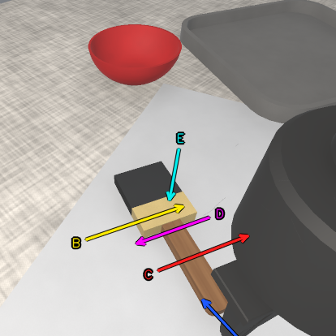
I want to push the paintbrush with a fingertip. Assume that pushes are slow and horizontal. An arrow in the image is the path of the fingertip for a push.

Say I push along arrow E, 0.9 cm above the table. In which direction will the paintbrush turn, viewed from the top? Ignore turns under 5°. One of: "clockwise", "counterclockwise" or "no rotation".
counterclockwise
